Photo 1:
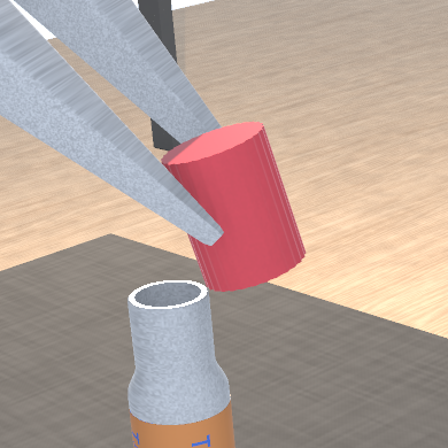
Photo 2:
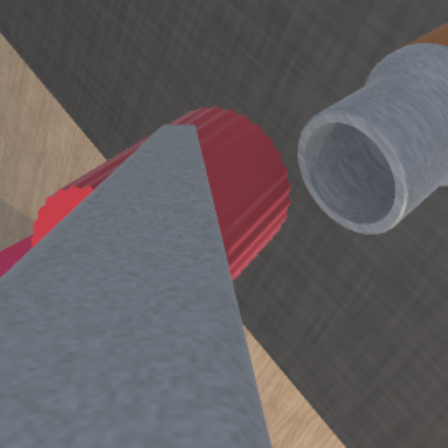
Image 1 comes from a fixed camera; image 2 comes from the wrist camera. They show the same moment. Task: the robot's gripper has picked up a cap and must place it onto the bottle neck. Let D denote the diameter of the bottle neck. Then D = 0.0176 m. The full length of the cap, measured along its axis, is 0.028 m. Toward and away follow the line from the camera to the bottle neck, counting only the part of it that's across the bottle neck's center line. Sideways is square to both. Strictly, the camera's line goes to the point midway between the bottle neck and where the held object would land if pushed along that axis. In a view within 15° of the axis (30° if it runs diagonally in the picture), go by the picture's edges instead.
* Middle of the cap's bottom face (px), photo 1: (255, 267)
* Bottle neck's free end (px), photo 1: (167, 294)
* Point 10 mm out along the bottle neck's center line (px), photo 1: (163, 250)
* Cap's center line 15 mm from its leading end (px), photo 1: (232, 202)
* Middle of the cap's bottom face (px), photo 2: (224, 176)
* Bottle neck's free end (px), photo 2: (347, 173)
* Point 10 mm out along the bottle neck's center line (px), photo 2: (303, 205)
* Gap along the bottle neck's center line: 5.1 mm
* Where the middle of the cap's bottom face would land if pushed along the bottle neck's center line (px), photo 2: (246, 163)
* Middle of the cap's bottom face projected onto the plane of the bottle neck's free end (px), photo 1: (257, 290)
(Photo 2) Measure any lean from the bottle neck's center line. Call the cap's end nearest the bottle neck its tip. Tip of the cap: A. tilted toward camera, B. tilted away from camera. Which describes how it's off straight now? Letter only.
B
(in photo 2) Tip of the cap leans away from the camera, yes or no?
Yes
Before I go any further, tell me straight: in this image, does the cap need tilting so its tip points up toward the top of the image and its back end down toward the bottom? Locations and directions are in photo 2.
No
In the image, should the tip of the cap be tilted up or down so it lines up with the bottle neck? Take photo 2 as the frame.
down
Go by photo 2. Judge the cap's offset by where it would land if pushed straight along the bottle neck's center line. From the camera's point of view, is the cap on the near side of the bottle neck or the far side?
The far side.
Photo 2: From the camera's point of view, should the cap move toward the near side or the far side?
Toward the near side.
